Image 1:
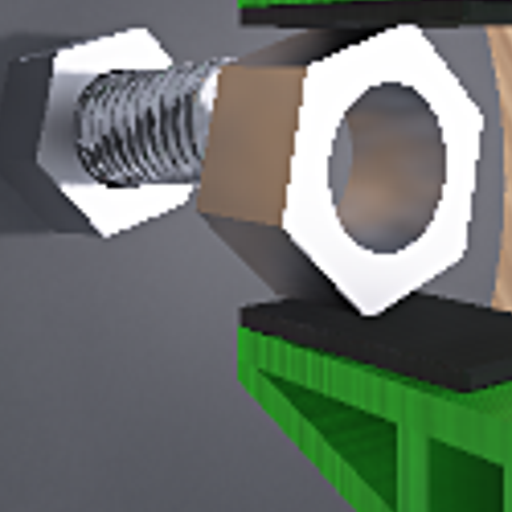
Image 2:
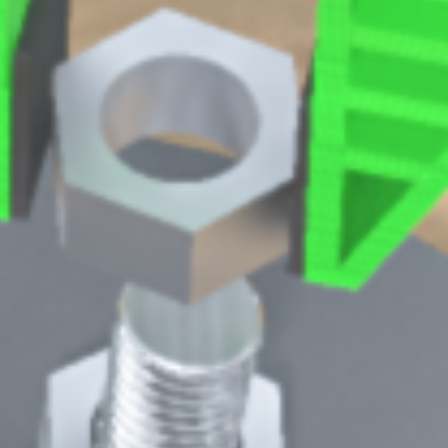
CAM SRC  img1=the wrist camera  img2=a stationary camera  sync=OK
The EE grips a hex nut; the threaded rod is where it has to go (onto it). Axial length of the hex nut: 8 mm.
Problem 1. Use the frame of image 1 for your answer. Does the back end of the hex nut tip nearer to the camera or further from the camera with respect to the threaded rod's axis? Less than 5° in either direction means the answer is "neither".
neither
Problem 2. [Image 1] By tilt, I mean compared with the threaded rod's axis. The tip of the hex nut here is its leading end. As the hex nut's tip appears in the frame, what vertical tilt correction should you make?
Tip tilted down
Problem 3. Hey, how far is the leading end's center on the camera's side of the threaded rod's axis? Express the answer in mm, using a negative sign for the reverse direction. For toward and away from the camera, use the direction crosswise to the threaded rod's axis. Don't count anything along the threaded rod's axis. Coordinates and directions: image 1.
3
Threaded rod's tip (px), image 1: x=244, y=120
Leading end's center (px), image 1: x=295, y=157
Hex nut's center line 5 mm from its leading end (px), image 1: x=349, y=163
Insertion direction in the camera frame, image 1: [-0.61, 0.09, 0.79]
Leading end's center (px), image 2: x=175, y=196
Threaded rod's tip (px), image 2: x=192, y=311
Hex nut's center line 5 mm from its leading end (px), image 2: x=177, y=150
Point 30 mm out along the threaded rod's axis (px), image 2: x=245, y=52
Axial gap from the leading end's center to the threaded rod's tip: 8 mm
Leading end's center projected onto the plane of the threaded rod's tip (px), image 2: x=161, y=266
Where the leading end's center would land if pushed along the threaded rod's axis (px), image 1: x=216, y=159
